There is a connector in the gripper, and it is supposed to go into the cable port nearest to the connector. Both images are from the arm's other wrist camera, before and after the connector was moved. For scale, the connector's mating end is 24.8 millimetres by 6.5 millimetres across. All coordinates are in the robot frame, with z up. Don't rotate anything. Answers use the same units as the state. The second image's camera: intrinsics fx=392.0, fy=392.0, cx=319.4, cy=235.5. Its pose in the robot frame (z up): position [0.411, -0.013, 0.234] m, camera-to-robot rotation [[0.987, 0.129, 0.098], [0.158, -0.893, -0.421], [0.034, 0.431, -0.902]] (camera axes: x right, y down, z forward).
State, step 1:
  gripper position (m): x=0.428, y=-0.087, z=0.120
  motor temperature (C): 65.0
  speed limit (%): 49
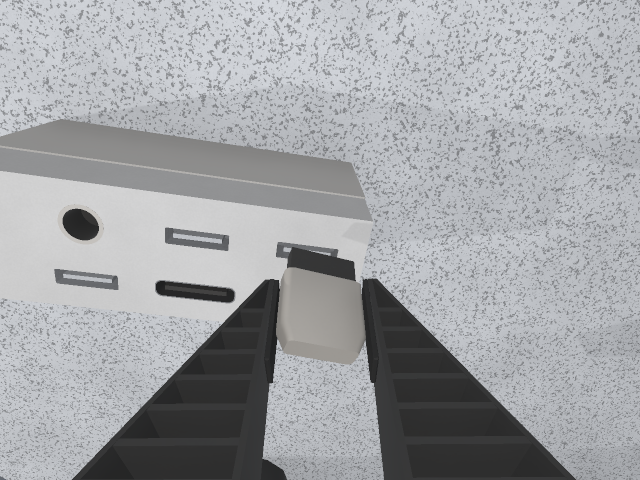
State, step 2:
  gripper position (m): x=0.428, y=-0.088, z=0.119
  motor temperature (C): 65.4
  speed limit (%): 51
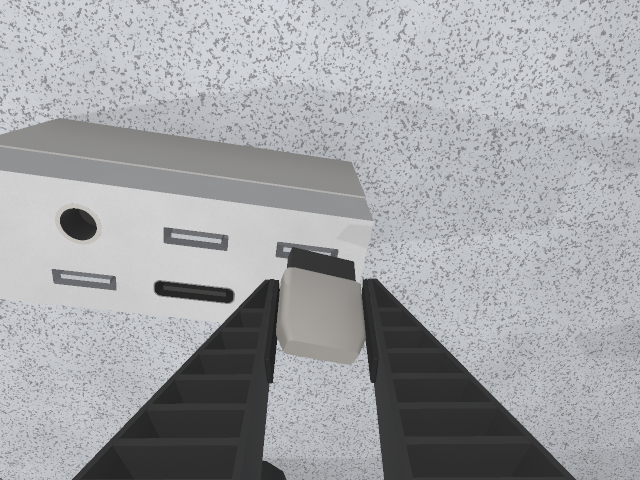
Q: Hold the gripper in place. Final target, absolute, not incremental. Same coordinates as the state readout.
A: x=0.428, y=-0.088, z=0.119
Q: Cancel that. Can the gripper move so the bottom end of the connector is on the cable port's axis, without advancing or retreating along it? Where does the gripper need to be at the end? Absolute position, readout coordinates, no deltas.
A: x=0.423, y=-0.093, z=0.119
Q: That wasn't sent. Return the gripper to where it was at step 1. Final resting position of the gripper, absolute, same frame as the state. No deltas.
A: x=0.428, y=-0.087, z=0.120
